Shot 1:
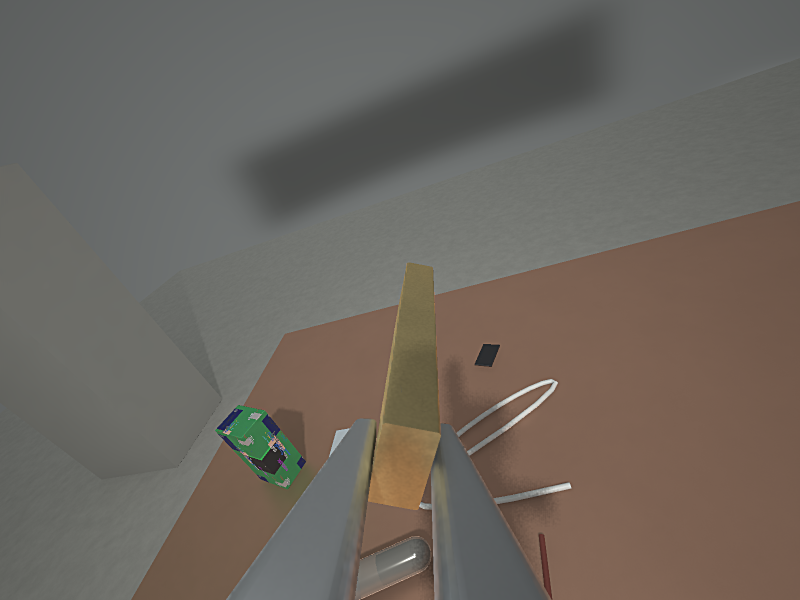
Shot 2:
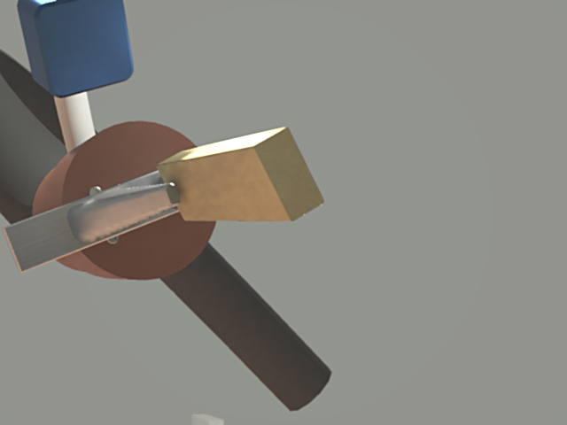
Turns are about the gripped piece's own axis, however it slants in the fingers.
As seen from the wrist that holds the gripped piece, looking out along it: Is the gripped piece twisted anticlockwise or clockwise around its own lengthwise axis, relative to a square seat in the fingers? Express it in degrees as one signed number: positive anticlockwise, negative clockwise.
-8

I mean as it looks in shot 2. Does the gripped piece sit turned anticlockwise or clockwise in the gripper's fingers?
anticlockwise

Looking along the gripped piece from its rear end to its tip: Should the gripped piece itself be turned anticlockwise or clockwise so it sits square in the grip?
anticlockwise

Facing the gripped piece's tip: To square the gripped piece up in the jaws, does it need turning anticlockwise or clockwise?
clockwise
